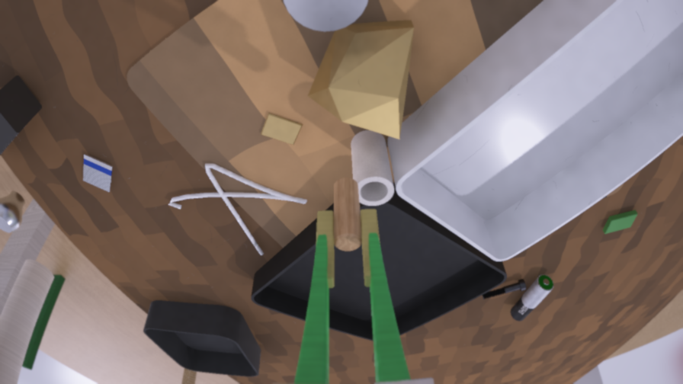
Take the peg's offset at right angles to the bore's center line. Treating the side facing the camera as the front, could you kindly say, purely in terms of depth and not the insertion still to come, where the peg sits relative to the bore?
In front of it
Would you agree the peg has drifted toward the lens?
Yes
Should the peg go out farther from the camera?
Yes
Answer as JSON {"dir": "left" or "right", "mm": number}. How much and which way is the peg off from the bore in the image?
{"dir": "left", "mm": 13}
